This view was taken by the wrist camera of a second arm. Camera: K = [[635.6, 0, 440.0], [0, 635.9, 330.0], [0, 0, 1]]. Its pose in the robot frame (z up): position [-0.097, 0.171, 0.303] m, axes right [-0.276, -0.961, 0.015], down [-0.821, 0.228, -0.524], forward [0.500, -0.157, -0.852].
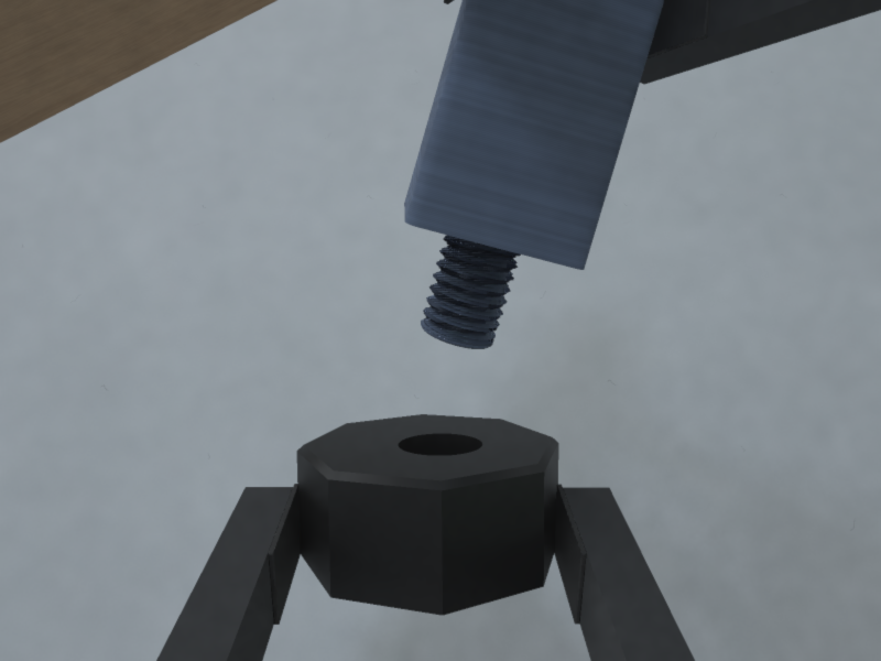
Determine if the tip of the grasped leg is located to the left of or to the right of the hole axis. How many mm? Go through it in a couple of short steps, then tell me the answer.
Tip at x=456, y=335, hole at x=440, y=443
Gap along the axis ≈ 22.1 mm
Pushed straight in, it lands at x=456, y=441
Its miss has a component of 16.6 px to the right
Scale that way ≈ 4.85 px/mm
Offset = 16.6 / 4.85 = 3.4 mm
Answer: right, 3.4 mm

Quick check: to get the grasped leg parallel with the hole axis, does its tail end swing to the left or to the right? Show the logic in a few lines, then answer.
Tip at x=456, y=335
50 mm back along its center line: x=529, y=83
If it were straight, that would be at x=454, y=83
The difference has a component of 71.4 px to the right
At about 5.25 px/mm, that's 71.4 / 5.25 = 13.6 mm
Its tail end leans asin(13.6 / 50) = 16° that way, so its tip points to the left
Answer: left

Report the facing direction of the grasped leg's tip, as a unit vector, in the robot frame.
[-0.55, 0.42, -0.73]

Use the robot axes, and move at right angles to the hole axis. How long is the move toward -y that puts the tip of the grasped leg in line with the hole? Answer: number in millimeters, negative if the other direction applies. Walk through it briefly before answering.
Move to the right ≈ -3.4 mm, along [-0.28, -0.96, 0.03]
Move away from the viewer ≈ -2.2 mm, along [0.56, -0.19, -0.80]
y: -3.4 × -0.96 + -2.2 × -0.19 = 3.7 mm
Answer: -3.7

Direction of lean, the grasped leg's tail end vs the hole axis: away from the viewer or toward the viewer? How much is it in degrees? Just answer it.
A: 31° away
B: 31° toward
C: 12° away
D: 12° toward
D

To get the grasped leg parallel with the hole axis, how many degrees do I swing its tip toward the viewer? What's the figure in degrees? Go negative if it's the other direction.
12

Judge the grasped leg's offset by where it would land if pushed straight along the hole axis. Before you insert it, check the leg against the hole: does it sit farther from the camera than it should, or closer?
Farther

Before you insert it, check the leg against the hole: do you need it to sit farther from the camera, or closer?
Closer

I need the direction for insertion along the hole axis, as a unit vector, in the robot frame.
[-0.78, 0.21, -0.59]
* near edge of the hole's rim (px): x=439, y=455
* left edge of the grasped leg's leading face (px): x=422, y=326
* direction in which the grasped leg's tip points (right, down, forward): [-0.26, 0.92, 0.28]
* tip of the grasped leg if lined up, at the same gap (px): x=439, y=336
